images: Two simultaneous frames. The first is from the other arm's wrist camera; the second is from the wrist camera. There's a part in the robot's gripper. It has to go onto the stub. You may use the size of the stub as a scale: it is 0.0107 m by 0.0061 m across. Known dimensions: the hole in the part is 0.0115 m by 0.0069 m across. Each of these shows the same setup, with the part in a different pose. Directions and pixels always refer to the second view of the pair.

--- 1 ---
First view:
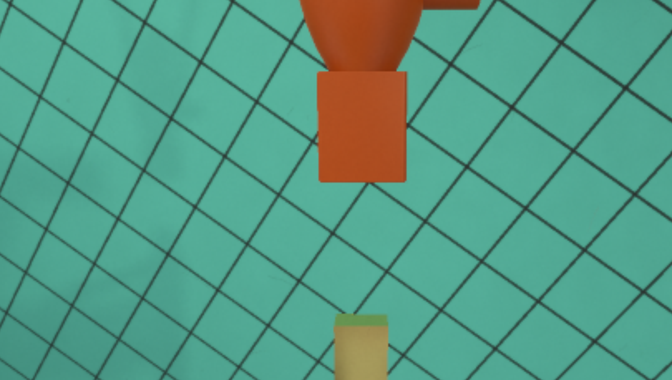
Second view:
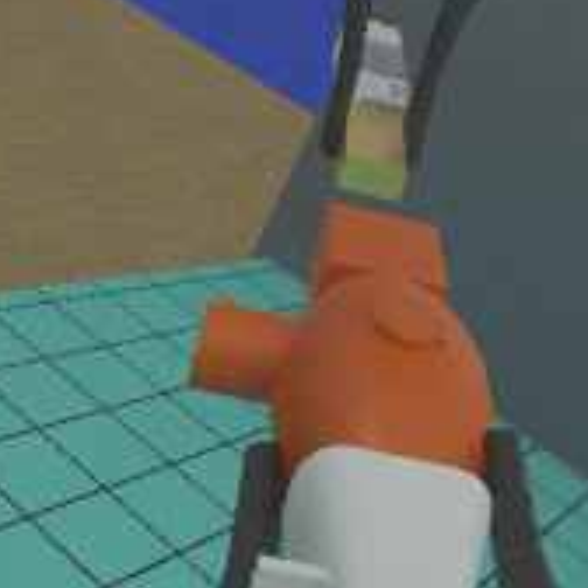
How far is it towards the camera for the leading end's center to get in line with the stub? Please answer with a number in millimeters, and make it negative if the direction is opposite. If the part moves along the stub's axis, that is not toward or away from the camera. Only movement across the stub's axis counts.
-0.1
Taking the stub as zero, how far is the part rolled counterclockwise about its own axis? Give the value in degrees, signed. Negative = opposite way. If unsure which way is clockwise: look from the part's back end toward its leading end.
0
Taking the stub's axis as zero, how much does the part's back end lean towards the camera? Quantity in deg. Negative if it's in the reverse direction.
0
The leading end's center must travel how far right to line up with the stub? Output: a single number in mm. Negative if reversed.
0.4
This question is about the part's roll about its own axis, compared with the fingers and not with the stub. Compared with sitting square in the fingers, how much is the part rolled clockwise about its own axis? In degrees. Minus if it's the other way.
17
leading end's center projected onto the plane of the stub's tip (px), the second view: (370, 178)
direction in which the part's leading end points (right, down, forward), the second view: [-0.07, -0.23, 0.97]

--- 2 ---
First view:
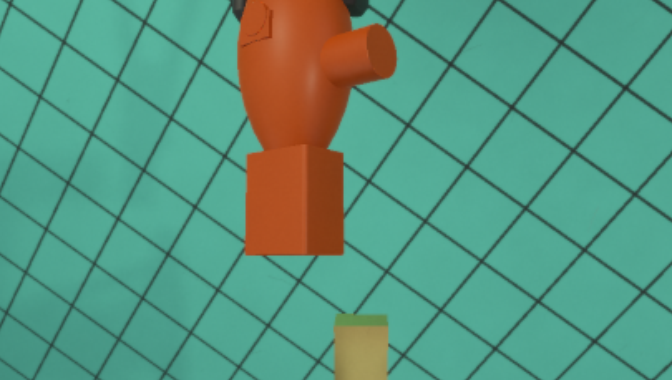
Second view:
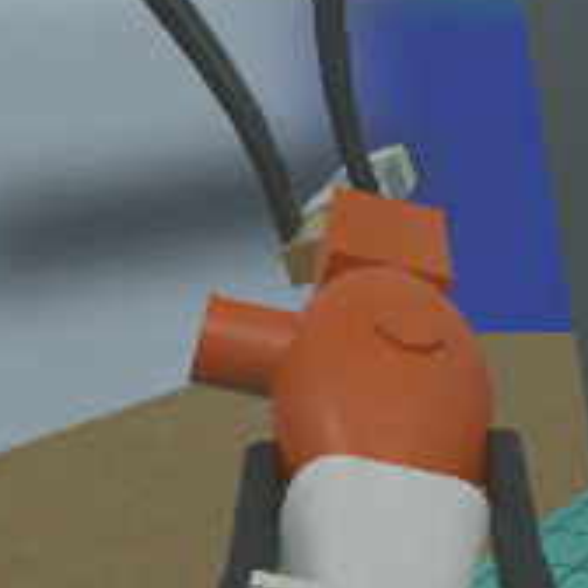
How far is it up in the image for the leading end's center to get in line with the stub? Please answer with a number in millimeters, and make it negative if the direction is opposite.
-7.1
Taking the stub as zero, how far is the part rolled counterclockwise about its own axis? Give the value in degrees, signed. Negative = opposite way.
-35
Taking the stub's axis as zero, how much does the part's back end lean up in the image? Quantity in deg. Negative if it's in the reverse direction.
-15
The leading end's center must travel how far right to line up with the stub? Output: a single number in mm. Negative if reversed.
-11.1
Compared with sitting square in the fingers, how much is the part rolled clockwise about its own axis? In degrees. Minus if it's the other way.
17
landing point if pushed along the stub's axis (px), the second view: (389, 214)
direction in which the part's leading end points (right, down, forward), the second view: [-0.05, -0.29, 0.96]

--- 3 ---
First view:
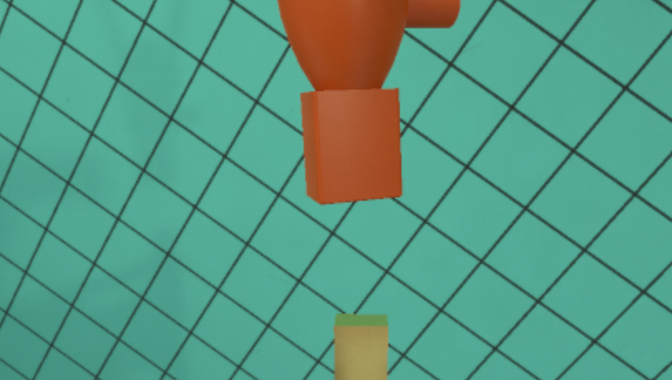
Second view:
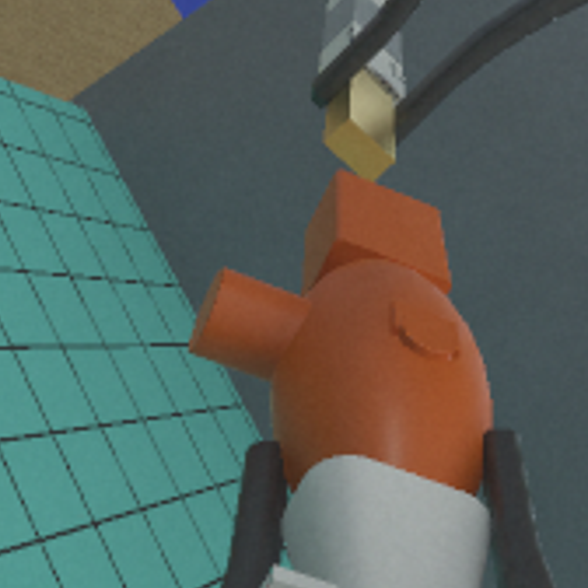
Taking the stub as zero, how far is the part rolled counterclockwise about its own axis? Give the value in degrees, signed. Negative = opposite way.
20
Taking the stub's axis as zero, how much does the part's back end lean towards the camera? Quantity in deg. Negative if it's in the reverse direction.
-2
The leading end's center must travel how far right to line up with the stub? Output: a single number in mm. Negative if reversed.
-2.0
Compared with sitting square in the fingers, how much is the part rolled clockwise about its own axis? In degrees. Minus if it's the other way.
27
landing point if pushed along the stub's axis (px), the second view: (372, 151)
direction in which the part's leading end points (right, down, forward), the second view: [-0.07, -0.32, 0.94]

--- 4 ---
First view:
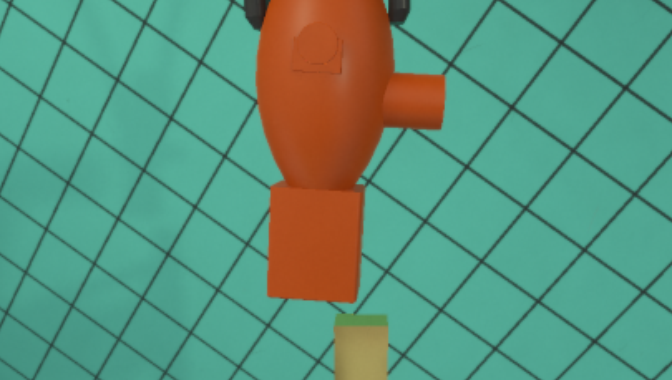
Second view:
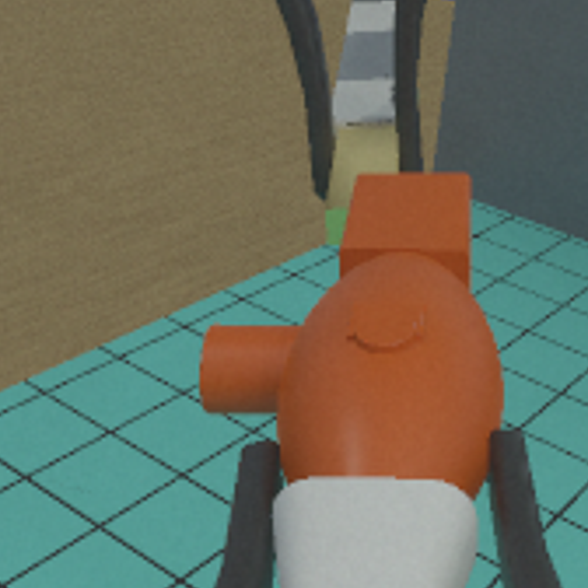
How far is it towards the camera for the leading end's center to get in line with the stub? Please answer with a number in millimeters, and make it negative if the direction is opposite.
-7.8
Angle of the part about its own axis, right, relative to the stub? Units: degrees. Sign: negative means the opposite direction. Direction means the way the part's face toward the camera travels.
2
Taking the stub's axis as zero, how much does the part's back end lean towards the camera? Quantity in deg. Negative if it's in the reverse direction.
-3
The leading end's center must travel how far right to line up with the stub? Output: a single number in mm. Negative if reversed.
-7.5
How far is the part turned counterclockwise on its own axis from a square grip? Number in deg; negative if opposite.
0
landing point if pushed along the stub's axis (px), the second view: (414, 181)
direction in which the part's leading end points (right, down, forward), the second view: [0.05, -0.36, 0.93]

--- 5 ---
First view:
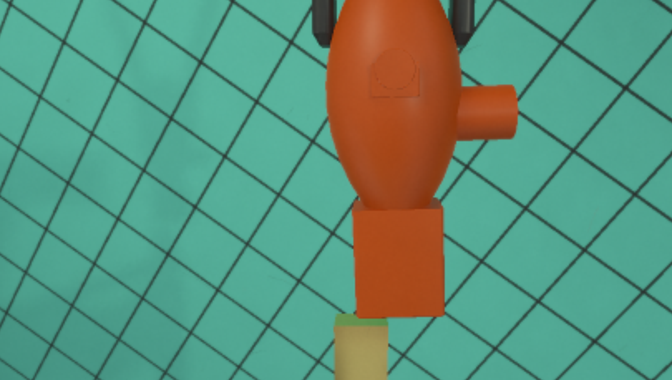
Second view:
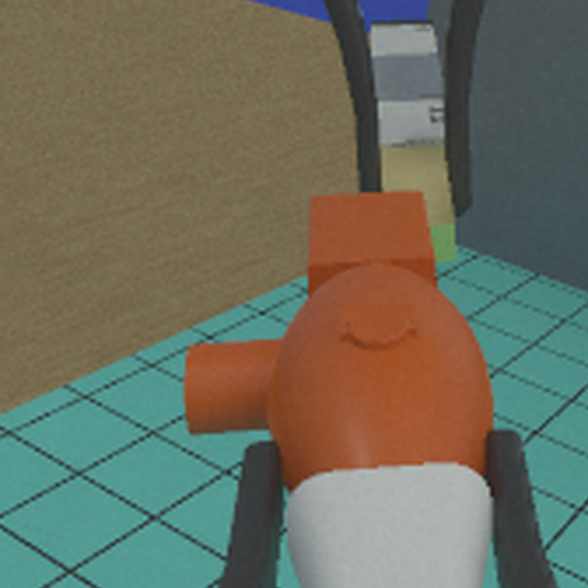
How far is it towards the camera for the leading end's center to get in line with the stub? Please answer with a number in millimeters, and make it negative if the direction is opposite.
-5.4
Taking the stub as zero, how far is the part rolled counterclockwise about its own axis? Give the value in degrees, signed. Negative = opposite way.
0
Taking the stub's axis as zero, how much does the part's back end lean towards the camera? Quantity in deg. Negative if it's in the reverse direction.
-1
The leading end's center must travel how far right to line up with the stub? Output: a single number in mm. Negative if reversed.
7.4
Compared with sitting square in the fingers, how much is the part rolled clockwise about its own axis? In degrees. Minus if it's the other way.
0
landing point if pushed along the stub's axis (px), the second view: (368, 213)
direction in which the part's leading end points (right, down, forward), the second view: [-0.09, -0.30, 0.95]
